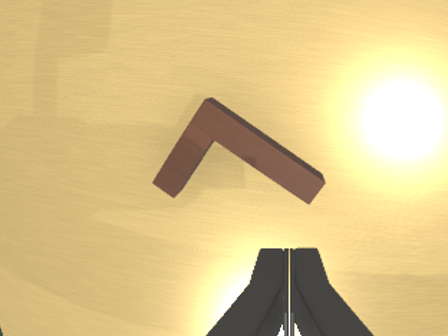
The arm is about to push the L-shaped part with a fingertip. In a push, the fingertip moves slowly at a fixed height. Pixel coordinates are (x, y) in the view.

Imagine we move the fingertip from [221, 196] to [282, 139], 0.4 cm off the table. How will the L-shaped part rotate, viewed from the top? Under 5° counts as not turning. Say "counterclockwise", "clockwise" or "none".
counterclockwise
